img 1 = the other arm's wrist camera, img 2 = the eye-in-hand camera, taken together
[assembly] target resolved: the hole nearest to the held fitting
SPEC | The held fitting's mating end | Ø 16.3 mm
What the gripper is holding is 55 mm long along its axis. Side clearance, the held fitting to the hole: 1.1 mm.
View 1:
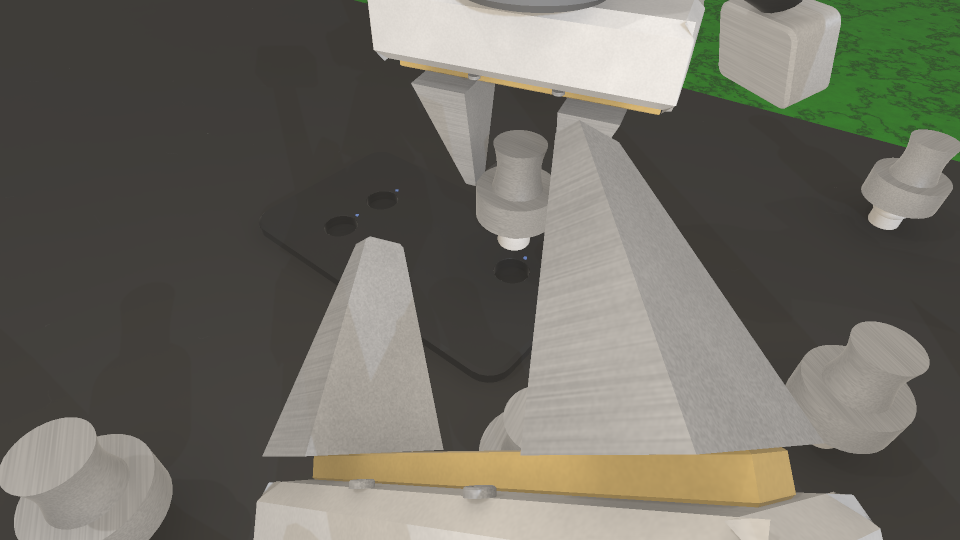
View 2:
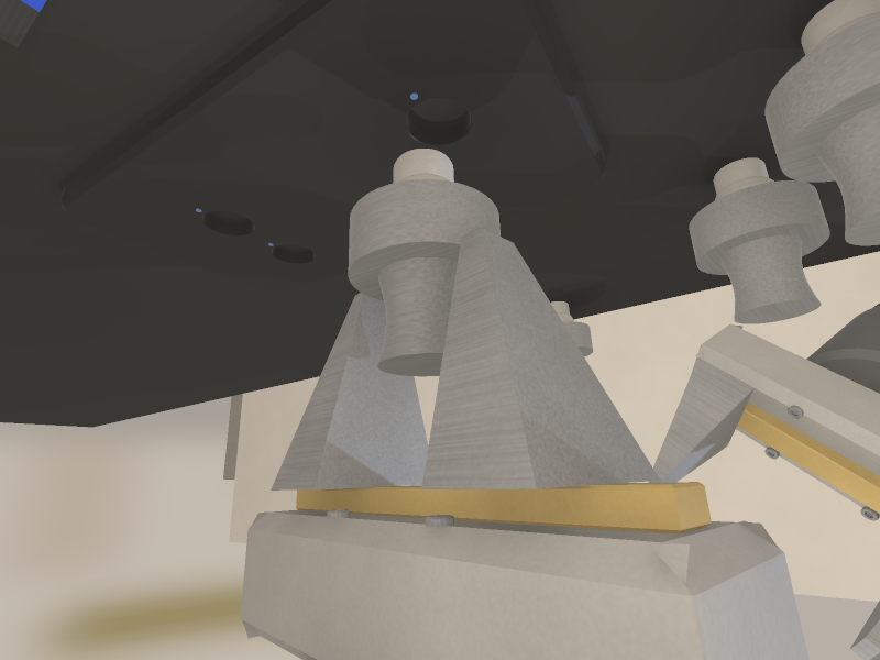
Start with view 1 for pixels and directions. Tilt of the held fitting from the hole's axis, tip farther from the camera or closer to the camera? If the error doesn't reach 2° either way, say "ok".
ok
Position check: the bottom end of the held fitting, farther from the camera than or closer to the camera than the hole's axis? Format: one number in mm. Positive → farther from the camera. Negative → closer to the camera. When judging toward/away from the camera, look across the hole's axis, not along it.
5.1
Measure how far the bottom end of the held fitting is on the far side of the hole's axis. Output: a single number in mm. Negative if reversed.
5.1
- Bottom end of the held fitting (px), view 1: (513, 240)
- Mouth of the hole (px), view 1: (511, 270)
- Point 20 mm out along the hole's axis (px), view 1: (513, 241)
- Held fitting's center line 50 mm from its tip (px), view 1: (519, 154)
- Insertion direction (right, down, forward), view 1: [-0.01, 0.73, 0.69]
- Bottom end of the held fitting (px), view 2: (423, 167)
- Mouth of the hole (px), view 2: (438, 123)
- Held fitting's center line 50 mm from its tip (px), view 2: (428, 344)
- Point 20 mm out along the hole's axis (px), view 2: (441, 183)
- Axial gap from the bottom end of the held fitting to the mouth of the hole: 16.2 mm
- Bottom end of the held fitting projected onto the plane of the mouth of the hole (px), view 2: (422, 118)
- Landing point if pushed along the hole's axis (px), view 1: (511, 263)
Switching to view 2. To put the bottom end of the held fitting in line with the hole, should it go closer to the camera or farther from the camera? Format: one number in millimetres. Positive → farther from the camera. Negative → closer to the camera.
2.1
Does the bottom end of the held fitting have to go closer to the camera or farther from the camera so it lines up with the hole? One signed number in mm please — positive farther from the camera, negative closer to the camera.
2.1
